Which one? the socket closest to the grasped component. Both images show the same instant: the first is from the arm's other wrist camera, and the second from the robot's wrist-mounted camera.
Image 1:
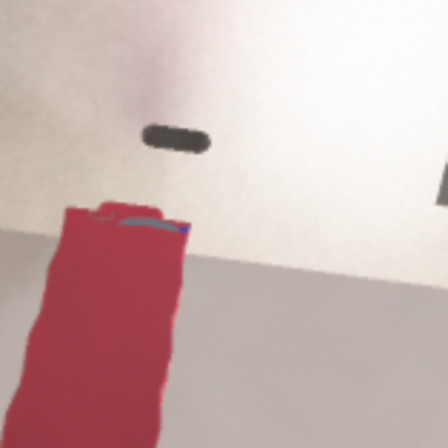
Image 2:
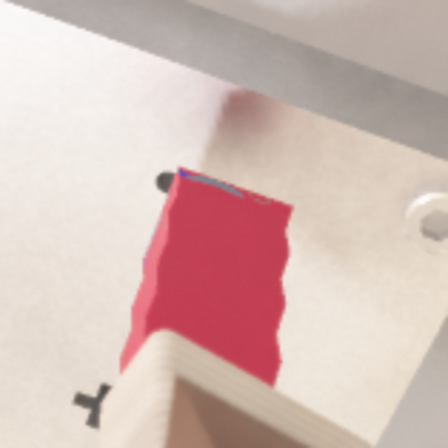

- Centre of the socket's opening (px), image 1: [175, 139]
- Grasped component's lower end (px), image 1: [130, 213]
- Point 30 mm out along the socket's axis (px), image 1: [136, 353]
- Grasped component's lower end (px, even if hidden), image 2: [223, 193]
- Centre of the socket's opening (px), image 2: [187, 189]
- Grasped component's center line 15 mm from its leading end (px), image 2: [210, 275]
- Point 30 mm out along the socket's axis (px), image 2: [153, 359]
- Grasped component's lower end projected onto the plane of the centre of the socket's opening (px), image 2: [228, 162]
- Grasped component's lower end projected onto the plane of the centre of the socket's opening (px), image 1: [139, 173]

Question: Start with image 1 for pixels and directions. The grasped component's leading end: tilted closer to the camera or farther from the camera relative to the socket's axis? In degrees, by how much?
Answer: 0°

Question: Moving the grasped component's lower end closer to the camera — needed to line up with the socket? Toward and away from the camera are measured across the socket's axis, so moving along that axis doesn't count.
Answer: Yes

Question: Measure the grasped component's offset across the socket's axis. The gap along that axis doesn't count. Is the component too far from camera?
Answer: Yes

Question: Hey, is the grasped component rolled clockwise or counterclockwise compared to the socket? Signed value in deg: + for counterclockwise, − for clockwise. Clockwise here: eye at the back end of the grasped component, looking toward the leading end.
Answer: 0
